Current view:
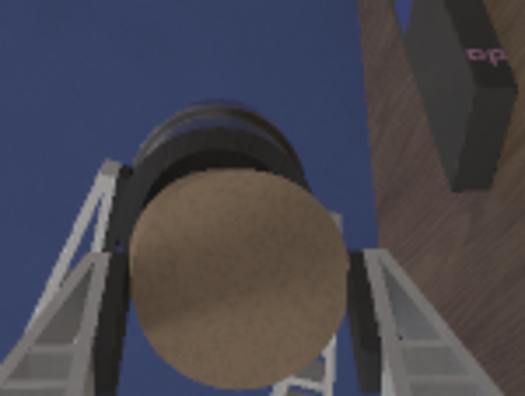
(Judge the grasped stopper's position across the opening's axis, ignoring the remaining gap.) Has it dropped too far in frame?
Yes
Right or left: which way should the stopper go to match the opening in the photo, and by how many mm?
Right, 2 mm
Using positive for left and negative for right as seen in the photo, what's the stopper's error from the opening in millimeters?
+2 mm
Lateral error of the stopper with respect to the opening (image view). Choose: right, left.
Left
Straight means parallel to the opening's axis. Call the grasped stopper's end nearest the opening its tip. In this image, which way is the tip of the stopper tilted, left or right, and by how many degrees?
Left, 6 degrees
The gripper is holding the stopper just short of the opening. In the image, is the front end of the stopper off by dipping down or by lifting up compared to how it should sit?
down
